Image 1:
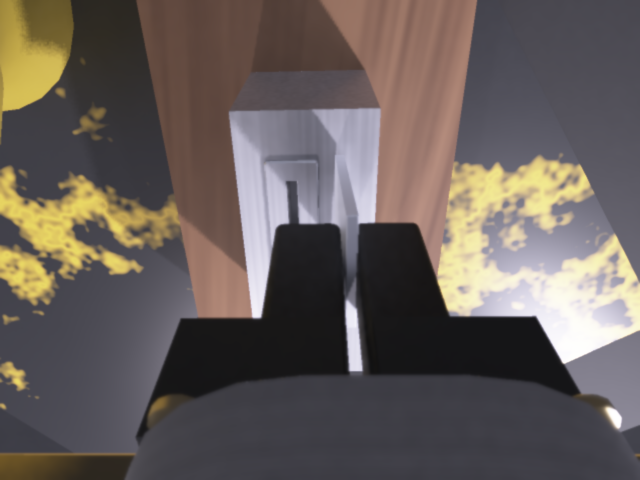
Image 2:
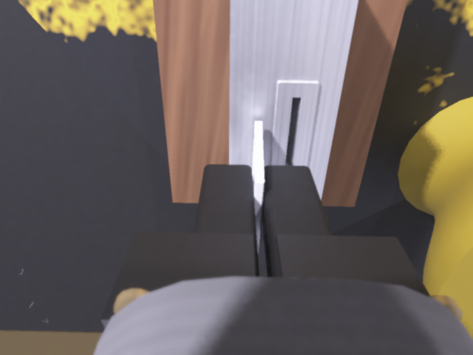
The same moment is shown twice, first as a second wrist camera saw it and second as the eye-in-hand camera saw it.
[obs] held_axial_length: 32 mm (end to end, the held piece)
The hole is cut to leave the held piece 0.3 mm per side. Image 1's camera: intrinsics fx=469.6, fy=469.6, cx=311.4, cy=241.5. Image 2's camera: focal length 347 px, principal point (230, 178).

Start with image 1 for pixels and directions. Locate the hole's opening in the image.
(293, 226)
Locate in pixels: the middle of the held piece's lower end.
(339, 203)
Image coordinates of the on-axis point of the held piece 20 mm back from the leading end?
(345, 243)
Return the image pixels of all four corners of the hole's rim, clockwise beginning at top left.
(285, 181), (297, 181), (300, 267), (290, 267)
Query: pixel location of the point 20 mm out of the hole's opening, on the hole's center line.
(289, 273)
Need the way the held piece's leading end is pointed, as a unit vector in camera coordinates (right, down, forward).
[-0.02, -0.48, 0.88]
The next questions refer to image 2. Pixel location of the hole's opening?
(292, 135)
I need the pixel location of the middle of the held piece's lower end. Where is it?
(256, 154)
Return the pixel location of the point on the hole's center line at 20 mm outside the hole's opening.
(302, 167)
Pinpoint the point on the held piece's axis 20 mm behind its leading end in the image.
(256, 191)
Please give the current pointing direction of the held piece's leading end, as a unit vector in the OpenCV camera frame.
[0.06, -0.58, 0.81]
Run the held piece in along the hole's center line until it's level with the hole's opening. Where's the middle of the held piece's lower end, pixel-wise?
(256, 153)
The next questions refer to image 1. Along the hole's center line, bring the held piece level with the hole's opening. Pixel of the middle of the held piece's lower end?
(338, 201)
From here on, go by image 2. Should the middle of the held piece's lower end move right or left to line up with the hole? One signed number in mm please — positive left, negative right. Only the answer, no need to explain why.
-12
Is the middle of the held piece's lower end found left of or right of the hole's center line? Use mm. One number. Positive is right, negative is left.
-12
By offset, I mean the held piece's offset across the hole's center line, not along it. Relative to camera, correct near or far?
Near
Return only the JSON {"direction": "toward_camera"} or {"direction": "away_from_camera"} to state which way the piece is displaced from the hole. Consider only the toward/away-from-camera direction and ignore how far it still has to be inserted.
{"direction": "away_from_camera"}
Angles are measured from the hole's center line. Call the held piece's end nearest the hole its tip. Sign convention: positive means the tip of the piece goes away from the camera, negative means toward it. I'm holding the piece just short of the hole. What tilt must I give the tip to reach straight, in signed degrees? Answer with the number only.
2
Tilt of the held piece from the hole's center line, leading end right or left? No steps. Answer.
Right
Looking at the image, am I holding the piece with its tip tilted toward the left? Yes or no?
No
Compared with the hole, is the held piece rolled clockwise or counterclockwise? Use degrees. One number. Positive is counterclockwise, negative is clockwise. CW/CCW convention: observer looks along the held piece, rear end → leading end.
0
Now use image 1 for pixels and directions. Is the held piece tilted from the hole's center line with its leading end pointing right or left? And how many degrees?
2° left
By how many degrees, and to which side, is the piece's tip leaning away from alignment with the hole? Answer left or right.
2 degrees, left
